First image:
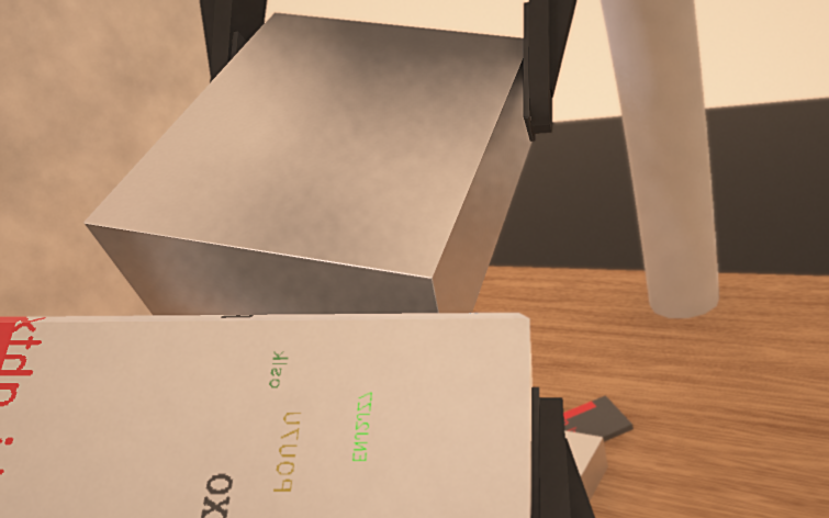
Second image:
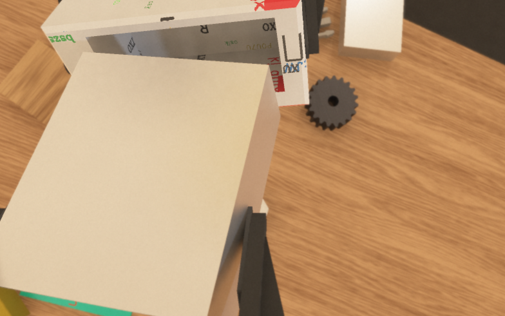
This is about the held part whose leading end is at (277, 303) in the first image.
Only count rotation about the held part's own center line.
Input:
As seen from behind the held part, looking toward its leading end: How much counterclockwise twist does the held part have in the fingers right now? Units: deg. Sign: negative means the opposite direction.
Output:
7

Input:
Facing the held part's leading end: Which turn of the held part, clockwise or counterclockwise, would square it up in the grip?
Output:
counterclockwise

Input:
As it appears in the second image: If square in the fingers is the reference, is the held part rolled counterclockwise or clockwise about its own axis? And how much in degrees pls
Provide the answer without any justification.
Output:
7° counterclockwise

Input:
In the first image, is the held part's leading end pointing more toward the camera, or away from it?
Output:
toward
